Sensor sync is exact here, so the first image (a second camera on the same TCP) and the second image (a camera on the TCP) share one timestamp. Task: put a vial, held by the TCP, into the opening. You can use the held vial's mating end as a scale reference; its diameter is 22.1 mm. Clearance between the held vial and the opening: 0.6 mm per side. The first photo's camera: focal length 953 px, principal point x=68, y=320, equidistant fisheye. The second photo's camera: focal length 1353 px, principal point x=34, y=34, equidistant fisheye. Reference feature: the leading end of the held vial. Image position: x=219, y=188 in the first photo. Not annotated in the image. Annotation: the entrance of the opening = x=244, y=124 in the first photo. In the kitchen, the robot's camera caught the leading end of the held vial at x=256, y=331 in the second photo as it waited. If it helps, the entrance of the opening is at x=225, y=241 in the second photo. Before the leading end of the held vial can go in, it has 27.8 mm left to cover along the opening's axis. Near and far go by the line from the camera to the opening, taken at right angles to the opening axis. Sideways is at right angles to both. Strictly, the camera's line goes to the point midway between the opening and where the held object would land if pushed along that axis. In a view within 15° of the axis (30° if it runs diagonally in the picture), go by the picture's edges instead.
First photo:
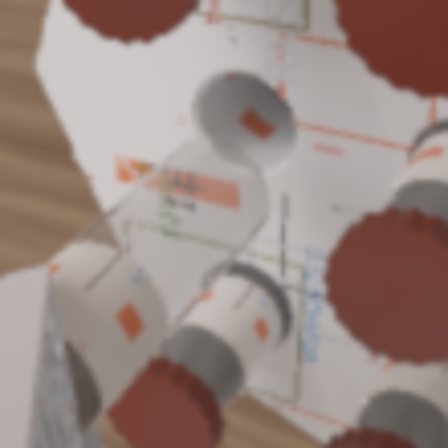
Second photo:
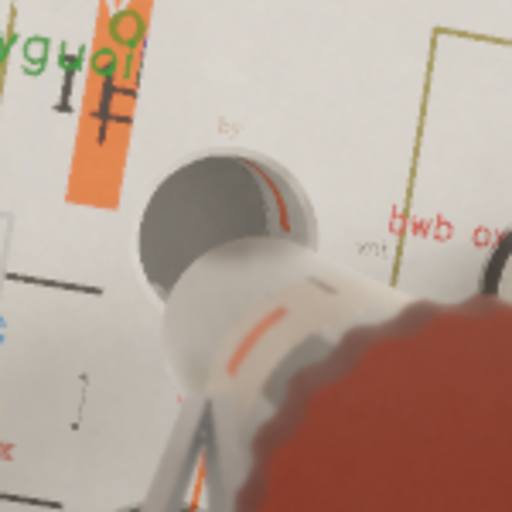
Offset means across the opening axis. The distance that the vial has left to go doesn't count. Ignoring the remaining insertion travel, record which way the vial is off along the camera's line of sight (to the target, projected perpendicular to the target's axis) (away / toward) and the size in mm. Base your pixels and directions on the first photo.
Toward, 6 mm

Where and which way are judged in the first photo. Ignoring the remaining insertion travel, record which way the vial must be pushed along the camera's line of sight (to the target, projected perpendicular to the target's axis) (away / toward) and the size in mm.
Away, 6 mm

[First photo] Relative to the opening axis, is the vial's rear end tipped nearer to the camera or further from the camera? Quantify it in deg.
nearer, 0.2°
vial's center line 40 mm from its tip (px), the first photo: x=106, y=304
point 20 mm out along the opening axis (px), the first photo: x=201, y=166
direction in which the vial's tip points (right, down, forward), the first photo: [0.56, -0.56, 0.61]
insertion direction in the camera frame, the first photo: [0.56, -0.56, 0.61]
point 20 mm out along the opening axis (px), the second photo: x=248, y=256
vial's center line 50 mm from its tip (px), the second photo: x=361, y=429
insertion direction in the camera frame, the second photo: [0.00, 0.06, 1.00]
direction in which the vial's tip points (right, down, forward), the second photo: [0.00, 0.06, 1.00]
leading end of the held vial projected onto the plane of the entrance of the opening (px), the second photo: x=222, y=299
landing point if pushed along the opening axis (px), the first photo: x=277, y=127

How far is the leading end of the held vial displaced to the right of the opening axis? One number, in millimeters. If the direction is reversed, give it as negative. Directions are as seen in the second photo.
0
